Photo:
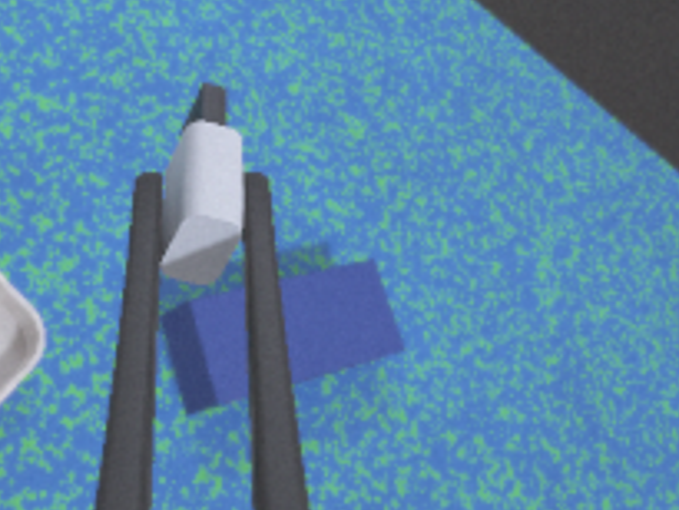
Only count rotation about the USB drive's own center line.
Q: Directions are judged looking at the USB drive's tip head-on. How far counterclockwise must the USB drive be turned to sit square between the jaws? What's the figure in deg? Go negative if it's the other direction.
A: -20
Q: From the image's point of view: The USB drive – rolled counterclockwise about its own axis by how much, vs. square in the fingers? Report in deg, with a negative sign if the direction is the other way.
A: -20
